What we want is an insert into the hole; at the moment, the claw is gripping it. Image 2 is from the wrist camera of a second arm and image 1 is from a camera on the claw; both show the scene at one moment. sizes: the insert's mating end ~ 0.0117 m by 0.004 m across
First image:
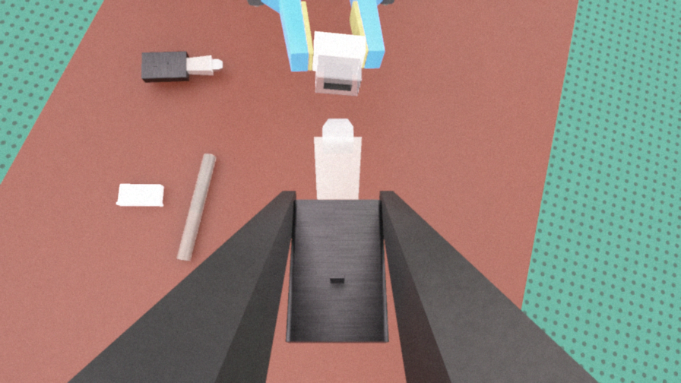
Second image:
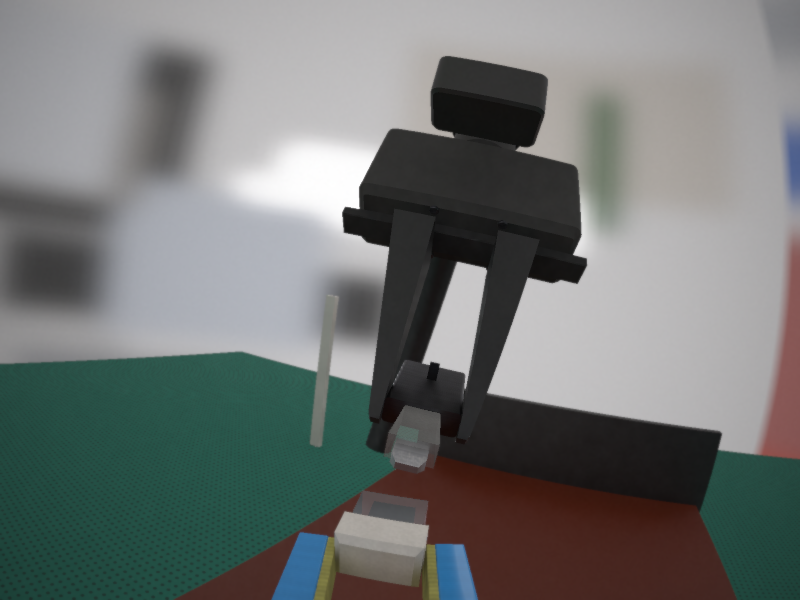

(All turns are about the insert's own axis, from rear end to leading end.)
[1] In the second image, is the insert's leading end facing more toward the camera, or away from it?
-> Toward
